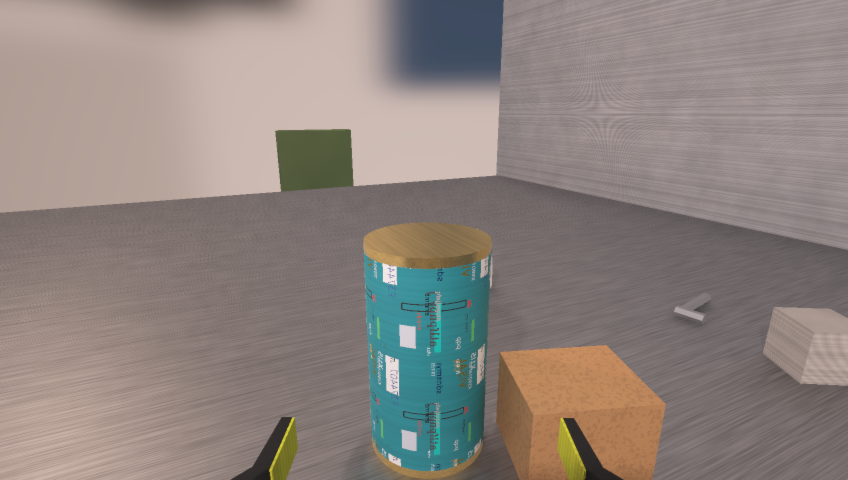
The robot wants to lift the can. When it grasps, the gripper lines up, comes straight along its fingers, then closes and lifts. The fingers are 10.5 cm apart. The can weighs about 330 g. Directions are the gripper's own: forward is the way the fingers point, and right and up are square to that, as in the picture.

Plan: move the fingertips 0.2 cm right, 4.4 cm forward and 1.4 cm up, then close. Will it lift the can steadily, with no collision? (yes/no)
no

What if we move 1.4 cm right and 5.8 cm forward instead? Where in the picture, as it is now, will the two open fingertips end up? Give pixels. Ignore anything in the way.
(355, 355) and (553, 355)

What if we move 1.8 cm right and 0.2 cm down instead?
(341, 437) and (602, 438)

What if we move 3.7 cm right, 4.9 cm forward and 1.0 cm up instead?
(395, 347) and (604, 348)

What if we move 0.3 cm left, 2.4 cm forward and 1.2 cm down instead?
(307, 419) and (535, 419)
